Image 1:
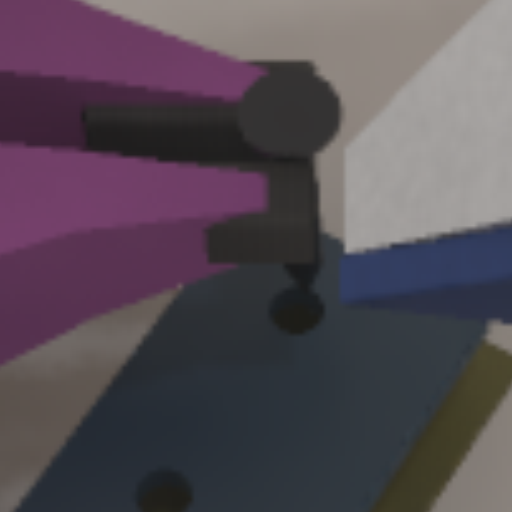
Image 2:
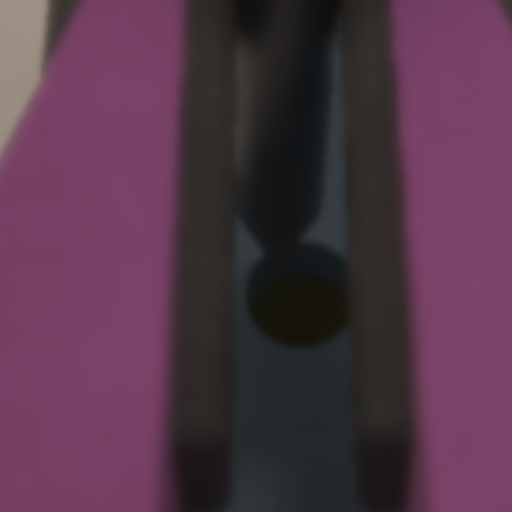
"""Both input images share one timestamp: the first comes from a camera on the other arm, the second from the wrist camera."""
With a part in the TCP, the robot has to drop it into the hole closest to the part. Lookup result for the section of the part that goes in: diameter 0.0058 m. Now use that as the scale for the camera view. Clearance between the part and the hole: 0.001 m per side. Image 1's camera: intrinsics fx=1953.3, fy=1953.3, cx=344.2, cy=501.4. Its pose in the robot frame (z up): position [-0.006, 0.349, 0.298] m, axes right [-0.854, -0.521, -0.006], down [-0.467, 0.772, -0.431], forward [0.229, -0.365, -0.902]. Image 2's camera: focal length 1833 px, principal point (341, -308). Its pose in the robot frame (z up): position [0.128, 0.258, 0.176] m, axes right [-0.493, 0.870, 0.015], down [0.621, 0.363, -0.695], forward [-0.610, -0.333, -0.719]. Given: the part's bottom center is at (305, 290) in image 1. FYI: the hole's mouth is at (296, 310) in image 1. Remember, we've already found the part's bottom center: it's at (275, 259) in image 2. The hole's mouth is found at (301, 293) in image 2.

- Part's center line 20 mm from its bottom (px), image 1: (298, 216)
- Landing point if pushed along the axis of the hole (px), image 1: (306, 299)
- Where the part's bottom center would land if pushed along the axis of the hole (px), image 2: (275, 275)
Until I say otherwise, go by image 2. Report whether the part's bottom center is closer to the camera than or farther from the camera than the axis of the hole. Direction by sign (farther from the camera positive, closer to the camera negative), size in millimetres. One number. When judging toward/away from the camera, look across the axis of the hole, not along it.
+1.3
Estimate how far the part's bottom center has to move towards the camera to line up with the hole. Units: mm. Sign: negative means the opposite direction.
+1.3
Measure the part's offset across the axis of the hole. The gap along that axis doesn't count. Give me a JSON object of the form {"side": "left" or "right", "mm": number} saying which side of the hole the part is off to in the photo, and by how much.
{"side": "left", "mm": 1.8}
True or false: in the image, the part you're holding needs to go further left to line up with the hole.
False
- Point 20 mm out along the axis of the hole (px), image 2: (301, 144)
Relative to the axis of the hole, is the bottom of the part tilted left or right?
Left
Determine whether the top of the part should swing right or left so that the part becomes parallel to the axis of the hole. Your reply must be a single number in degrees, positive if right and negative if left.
-2
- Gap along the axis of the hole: 2.4 mm
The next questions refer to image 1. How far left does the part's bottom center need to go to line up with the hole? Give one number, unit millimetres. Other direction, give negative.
+1.4
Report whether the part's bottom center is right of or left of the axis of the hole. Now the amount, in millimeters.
1.4 mm right
